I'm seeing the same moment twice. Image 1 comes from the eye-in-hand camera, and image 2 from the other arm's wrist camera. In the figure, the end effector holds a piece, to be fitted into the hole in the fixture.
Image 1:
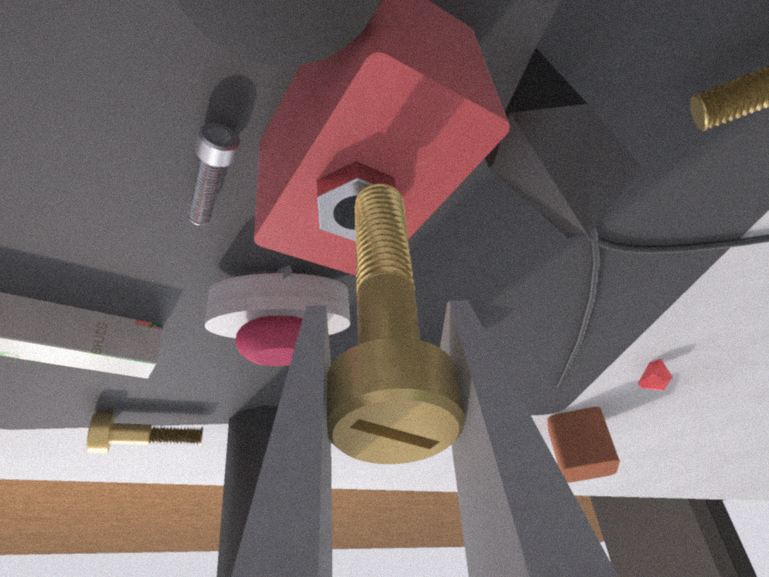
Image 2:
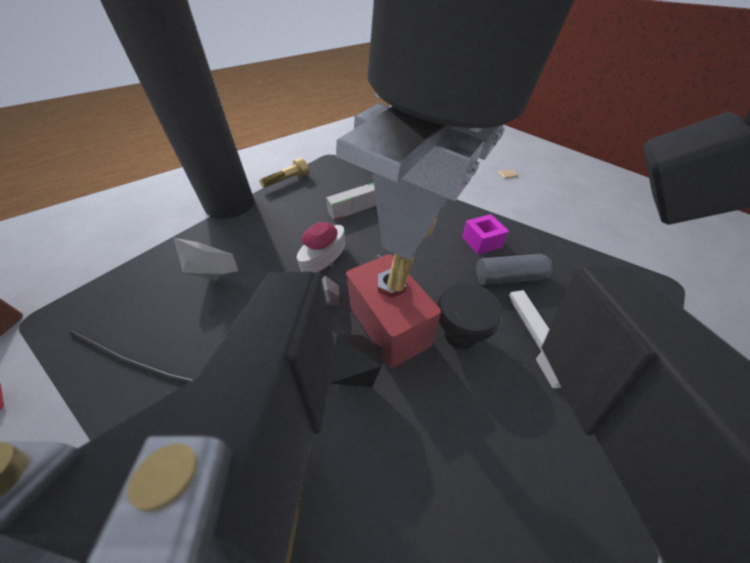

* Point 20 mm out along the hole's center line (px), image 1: (363, 275)
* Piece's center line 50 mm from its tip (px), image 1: (391, 373)
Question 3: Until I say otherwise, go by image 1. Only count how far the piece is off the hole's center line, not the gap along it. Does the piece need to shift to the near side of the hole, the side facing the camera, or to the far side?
far
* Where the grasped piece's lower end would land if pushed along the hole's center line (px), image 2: (395, 287)
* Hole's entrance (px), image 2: (391, 279)
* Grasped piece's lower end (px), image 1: (379, 202)
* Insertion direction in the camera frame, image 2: [0.01, 0.67, 0.75]
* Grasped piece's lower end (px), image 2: (395, 285)
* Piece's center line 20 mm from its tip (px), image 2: (401, 264)
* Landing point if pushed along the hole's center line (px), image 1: (378, 195)
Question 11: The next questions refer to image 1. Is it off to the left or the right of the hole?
right
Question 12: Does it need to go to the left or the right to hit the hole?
left
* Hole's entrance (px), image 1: (357, 213)
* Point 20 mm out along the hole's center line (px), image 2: (392, 258)
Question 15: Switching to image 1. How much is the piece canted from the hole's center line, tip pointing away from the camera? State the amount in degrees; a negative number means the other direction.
8.2
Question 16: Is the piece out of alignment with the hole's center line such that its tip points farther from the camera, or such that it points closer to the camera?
Farther
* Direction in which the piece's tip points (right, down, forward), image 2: [-0.14, 0.64, 0.75]
